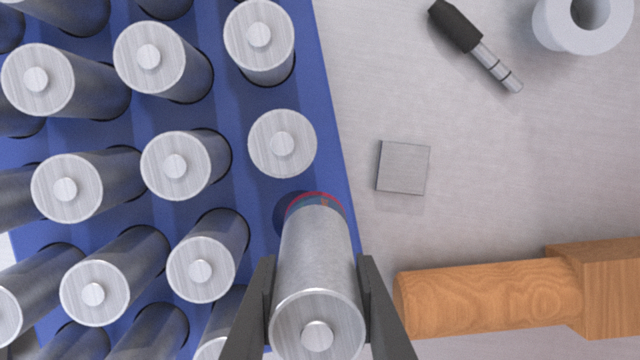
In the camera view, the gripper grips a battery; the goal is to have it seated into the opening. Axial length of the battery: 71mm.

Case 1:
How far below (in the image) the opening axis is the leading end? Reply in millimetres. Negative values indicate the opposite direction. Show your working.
Leading end at (315, 220), opening at (300, 218)
Gap along the axis ≈ 34.8 mm
Pushed straight in, it lands at (310, 205)
Its miss has a component of 13.3 px up in the image
Scale that way ≈ 2.42 px/mm
Offset = 13.3 / 2.42 = 5.5 mm
Final answer: -5.5
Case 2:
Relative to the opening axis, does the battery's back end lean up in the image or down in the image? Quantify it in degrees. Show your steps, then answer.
Leading end at (315, 220)
50 mm back along its center line: (316, 289)
If it were straight, that would be at (326, 256)
The difference has a component of 33.9 px down in the image
At about 3.96 px/mm, that's 33.9 / 3.96 = 8.6 mm
Its back end leans asin(8.6 / 50) = 10° that way, so its leading end points up in the image
Final answer: 10° down
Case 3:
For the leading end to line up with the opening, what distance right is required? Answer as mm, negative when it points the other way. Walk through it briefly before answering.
Leading end at (315, 220), opening at (300, 218)
Gap along the axis ≈ 34.8 mm
Pushed straight in, it lands at (310, 205)
Its miss has a component of 10.2 px right
Scale that way ≈ 2.45 px/mm
Offset = 10.2 / 2.45 = 4.2 mm
Final answer: -4.2
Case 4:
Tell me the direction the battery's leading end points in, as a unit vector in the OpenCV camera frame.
[-0.01, -0.27, 0.96]
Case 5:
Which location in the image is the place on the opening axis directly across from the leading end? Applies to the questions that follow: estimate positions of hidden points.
(303, 236)
